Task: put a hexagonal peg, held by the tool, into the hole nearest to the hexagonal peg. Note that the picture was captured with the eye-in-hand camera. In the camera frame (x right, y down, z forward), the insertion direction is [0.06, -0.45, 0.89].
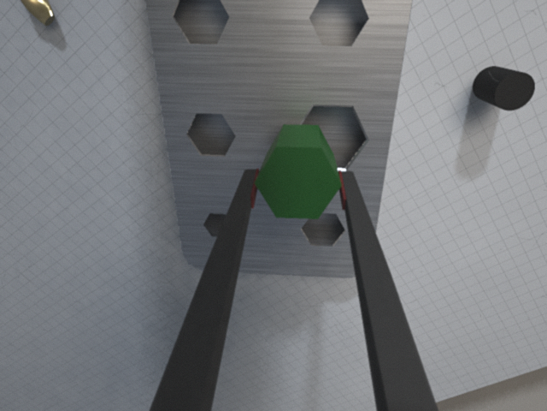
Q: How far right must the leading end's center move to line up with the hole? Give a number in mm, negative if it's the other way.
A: 15.9

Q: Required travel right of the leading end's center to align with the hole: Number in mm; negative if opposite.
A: 15.9

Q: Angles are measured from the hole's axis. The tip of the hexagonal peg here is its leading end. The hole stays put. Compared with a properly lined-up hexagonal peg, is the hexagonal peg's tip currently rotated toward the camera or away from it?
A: The tip is rotated 4° away from the camera.

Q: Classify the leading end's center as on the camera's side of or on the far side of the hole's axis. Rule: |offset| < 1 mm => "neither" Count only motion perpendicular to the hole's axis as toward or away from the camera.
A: Far side

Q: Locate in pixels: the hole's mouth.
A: (330, 139)

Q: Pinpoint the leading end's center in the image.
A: (300, 153)

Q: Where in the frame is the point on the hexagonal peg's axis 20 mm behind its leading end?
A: (299, 165)

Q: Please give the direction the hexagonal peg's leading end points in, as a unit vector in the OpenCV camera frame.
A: [0.06, -0.39, 0.92]

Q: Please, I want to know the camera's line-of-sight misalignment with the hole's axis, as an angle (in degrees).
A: 18

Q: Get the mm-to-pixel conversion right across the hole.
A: 1.9

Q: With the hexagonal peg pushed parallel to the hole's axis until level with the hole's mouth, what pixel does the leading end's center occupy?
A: (300, 149)
